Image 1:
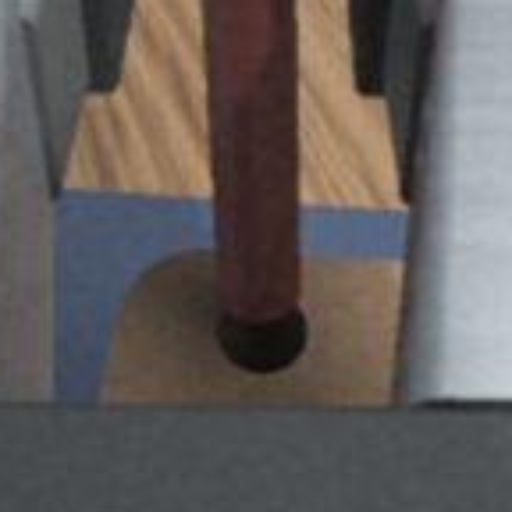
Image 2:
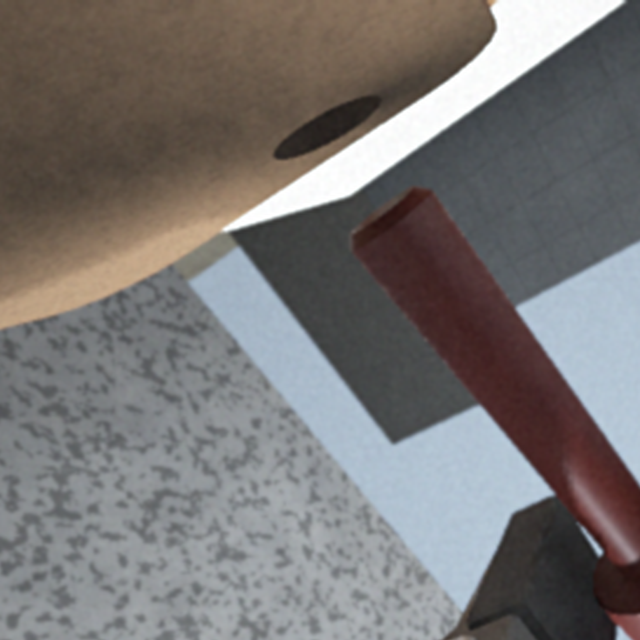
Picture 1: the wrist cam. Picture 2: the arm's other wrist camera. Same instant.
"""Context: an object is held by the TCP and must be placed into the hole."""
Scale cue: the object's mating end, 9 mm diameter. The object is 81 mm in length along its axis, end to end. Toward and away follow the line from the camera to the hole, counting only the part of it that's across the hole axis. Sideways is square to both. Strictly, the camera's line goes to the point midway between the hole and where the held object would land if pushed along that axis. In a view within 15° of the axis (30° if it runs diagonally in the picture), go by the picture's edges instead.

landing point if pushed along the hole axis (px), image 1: (259, 333)
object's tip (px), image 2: (382, 209)
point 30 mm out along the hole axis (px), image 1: (264, 141)

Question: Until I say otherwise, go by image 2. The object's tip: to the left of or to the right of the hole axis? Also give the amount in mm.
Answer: 0.2 mm right

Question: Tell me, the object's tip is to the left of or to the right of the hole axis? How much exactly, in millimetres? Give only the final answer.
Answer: 0.2 mm right

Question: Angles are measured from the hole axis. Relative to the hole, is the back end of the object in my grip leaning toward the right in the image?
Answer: Yes
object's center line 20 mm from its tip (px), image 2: (521, 389)
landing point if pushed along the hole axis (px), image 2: (329, 126)
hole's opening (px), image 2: (328, 128)
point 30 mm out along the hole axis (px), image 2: (525, 434)
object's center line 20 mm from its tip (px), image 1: (254, 141)
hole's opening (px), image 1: (262, 330)
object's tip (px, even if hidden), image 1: (259, 296)

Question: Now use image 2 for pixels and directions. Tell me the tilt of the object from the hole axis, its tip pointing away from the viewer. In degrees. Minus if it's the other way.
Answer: -10

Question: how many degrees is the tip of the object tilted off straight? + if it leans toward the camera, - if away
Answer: +10°

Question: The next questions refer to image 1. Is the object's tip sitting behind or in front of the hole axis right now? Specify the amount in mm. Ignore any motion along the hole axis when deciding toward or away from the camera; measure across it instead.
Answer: 0.4 mm in front

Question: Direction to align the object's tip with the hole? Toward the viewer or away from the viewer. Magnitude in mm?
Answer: 0.4 mm away
